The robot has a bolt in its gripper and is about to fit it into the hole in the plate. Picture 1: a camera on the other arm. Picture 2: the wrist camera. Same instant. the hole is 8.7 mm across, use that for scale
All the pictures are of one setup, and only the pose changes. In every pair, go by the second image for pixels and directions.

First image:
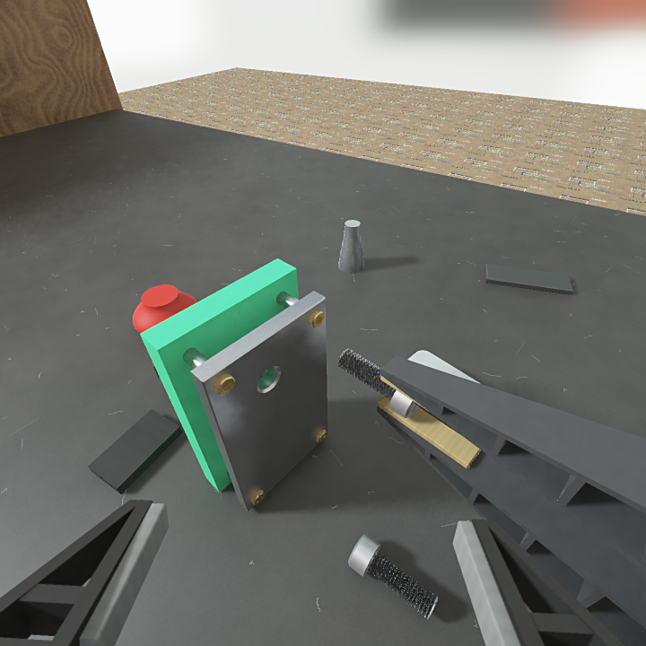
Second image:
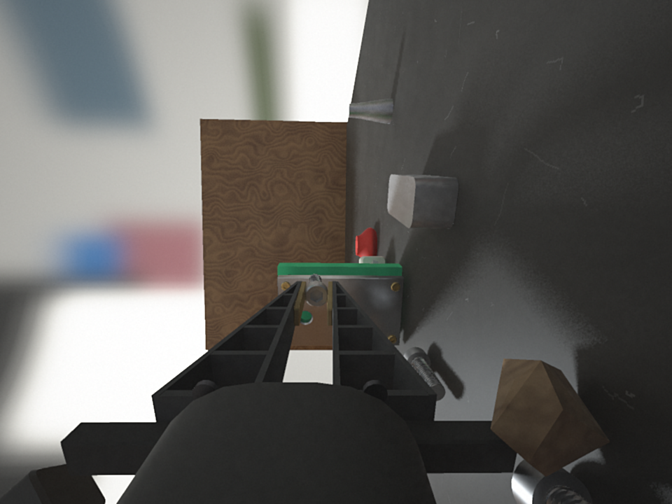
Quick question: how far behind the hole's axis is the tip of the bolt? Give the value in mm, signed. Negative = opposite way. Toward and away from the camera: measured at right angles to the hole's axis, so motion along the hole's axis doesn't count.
-29.6
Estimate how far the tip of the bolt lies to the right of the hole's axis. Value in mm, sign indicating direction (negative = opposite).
+2.3
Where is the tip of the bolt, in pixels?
[315, 279]
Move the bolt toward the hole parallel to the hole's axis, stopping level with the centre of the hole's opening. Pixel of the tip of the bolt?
[315, 276]

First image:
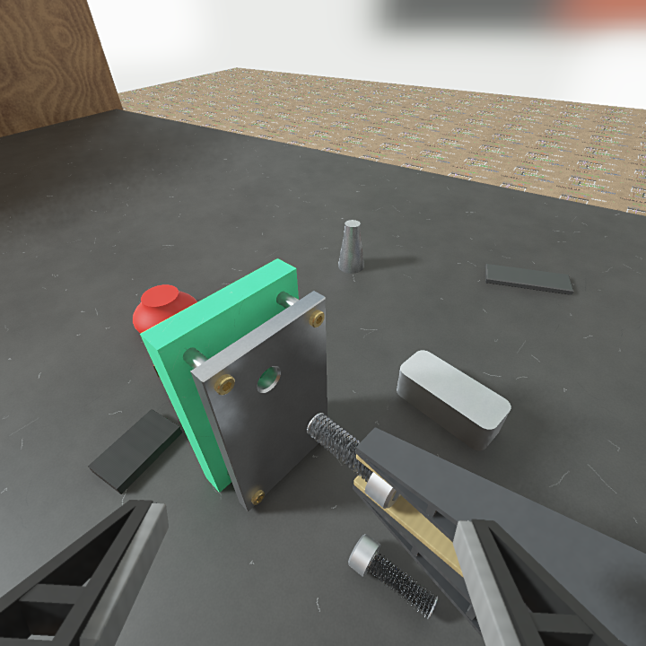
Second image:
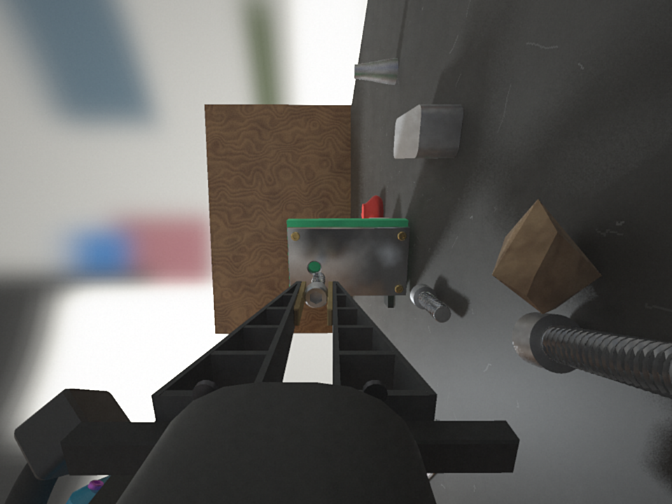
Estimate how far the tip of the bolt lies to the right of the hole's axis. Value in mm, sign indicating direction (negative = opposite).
+4.0
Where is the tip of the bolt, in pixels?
[318, 277]
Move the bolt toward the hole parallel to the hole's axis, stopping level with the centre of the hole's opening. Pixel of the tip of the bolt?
[320, 267]
